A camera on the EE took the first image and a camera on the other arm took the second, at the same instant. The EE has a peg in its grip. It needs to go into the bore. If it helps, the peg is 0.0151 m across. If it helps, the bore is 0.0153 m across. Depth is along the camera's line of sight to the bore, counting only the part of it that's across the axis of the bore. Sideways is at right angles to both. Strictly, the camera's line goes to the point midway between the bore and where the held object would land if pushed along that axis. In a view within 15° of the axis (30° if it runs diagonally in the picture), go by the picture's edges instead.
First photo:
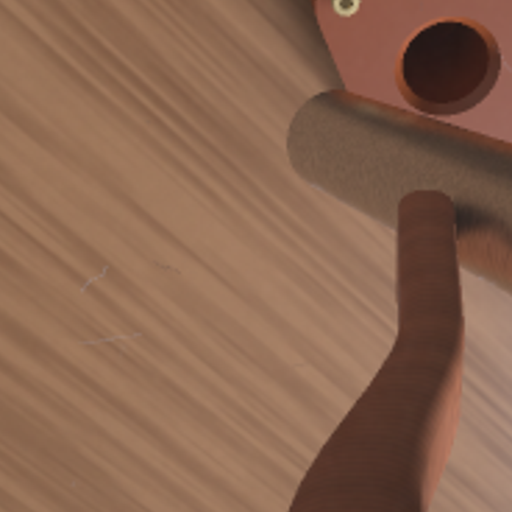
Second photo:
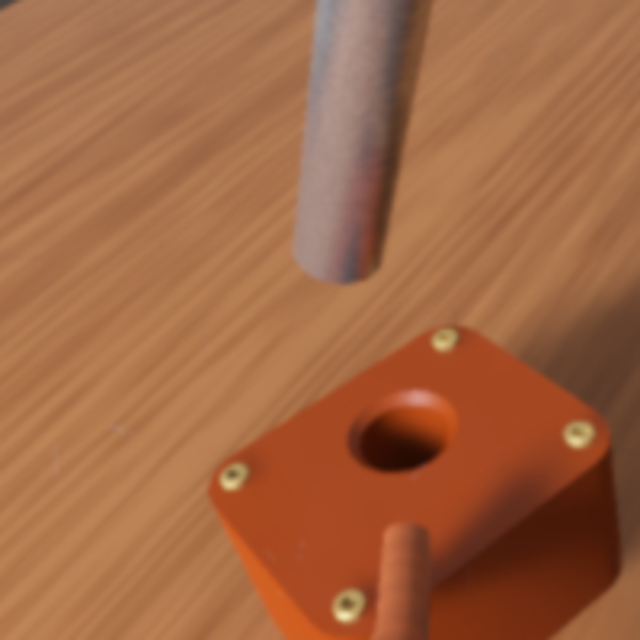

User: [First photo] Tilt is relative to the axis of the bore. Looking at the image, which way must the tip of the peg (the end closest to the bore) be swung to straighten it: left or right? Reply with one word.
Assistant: right
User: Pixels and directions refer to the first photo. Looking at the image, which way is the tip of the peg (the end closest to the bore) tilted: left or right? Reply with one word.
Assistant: left
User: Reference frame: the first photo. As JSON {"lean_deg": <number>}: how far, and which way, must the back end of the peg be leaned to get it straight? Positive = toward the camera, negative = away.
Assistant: {"lean_deg": -12}
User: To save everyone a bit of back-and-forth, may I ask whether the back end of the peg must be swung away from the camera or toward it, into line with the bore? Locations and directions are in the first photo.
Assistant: Away
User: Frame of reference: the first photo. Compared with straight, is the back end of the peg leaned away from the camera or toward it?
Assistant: Toward the camera
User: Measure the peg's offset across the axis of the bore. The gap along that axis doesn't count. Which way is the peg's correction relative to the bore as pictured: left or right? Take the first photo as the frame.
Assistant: Right
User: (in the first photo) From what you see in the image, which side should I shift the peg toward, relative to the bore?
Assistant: The right
